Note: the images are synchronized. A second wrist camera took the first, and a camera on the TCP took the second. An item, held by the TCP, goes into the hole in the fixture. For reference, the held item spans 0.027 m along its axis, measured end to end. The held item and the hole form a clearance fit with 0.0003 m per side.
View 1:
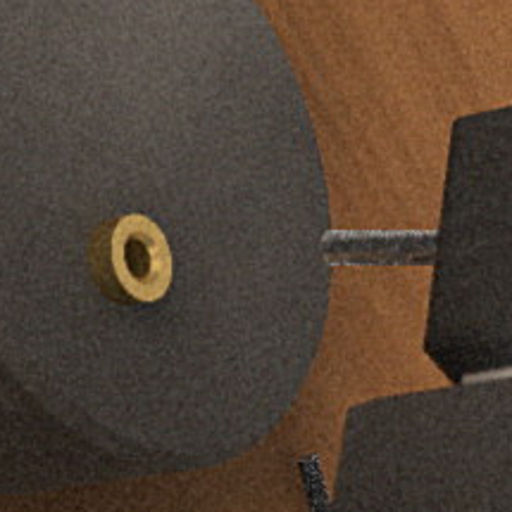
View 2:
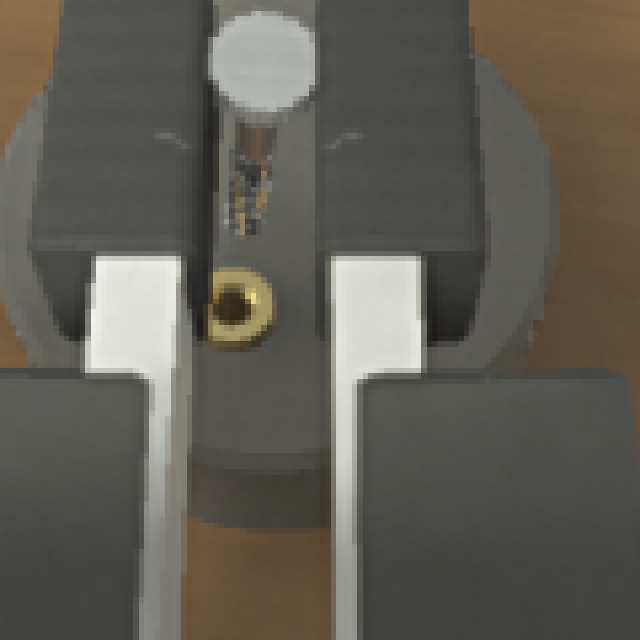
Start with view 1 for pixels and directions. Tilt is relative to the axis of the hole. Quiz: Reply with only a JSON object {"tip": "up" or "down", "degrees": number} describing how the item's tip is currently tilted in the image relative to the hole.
{"tip": "up", "degrees": 10.2}

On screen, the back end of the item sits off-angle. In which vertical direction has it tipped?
Down

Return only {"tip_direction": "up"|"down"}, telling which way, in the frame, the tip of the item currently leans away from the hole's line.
{"tip_direction": "up"}

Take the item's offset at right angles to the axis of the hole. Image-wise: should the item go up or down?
Up

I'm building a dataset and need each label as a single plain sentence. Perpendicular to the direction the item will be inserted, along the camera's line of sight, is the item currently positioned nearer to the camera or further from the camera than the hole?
It is positioned further from the camera.

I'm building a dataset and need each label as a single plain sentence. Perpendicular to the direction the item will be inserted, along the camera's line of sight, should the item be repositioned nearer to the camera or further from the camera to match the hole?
It should be repositioned nearer to the camera.

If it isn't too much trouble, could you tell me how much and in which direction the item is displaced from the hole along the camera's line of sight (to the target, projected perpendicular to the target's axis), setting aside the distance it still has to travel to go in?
0.7 mm away from the camera
